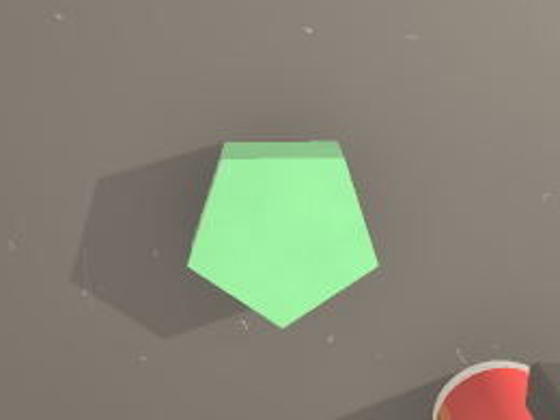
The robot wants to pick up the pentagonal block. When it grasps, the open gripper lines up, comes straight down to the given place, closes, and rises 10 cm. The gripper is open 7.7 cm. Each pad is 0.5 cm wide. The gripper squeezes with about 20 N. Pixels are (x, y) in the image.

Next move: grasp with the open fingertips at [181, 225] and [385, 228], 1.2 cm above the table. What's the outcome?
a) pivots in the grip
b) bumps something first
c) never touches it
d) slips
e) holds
e
